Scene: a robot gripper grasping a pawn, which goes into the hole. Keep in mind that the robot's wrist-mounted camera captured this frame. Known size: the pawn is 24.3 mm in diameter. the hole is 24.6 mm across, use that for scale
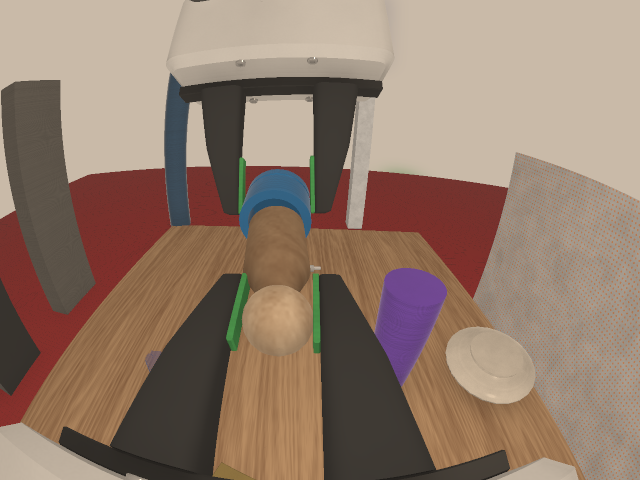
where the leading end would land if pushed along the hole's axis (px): (277, 224)
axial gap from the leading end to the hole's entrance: 4.1 mm
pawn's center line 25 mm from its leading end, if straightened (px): (272, 267)
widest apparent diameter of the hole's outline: 54 px
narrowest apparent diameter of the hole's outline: 46 px
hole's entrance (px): (274, 223)

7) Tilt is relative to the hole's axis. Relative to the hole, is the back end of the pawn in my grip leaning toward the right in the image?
Yes

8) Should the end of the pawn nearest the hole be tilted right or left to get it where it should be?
right
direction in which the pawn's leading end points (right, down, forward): [-0.13, -0.59, 0.80]
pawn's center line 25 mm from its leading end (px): (276, 267)
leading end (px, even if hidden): (276, 229)
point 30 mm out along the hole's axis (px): (269, 267)

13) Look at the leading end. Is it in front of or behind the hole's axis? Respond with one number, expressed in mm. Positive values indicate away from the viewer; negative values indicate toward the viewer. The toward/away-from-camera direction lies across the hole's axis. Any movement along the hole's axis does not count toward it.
+0.6

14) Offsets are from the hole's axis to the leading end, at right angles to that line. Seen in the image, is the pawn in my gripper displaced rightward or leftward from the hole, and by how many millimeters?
Rightward, 1.0 mm

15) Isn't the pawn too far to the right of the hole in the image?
Yes
